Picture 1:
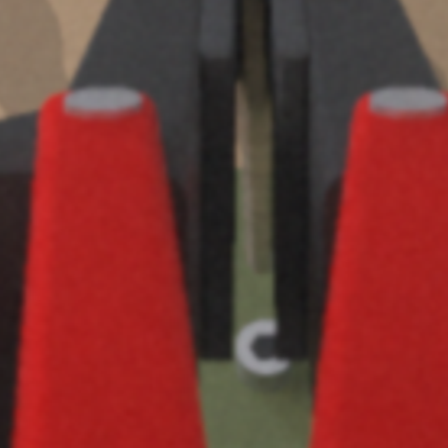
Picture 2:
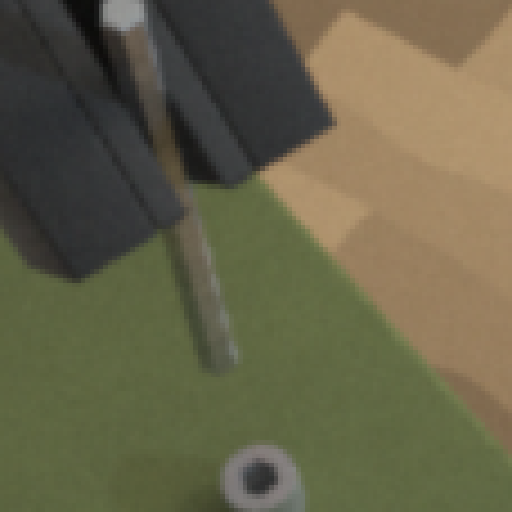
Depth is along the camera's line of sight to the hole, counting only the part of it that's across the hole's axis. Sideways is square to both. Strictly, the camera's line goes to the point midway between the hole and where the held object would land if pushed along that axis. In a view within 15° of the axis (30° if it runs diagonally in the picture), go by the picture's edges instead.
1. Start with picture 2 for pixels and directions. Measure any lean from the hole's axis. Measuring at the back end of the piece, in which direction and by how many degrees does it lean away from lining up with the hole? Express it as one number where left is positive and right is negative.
-2.6°
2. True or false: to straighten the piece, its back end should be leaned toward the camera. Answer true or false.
false
